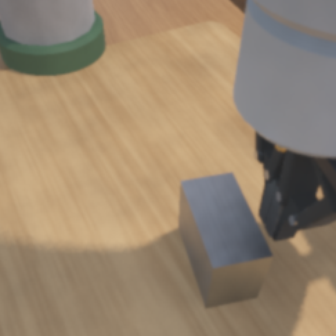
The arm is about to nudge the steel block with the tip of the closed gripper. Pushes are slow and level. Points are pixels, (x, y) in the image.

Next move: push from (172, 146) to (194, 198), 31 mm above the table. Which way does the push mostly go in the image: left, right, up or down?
down

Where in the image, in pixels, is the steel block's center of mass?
(219, 239)

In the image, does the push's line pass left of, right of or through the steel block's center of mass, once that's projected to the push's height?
Left of it

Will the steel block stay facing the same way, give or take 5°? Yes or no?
No
